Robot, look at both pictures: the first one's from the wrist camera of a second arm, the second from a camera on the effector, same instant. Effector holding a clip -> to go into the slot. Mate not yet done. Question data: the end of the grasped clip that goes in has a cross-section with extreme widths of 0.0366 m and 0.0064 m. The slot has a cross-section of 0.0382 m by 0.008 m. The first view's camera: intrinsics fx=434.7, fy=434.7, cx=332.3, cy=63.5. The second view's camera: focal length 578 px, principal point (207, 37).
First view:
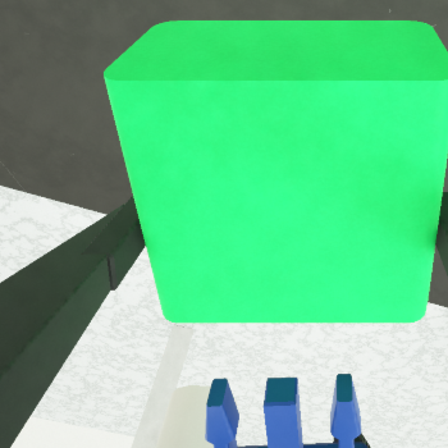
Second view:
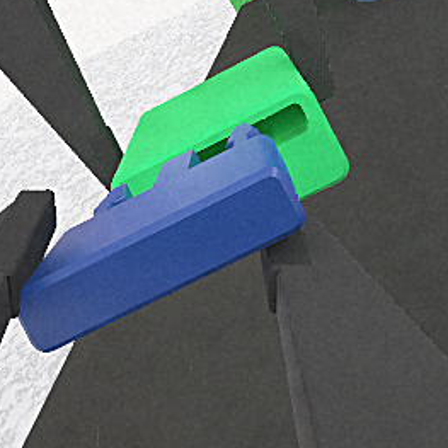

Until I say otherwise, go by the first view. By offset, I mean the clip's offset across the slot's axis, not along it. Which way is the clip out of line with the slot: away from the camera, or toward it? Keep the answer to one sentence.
It is out of line toward the camera.

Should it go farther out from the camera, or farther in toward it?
Farther out from the camera, 7 mm.

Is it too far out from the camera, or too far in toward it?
Too far in toward the camera, 7 mm.

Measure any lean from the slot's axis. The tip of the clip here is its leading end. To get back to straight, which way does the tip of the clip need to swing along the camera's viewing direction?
Toward the camera

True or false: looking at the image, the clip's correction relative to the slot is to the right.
True
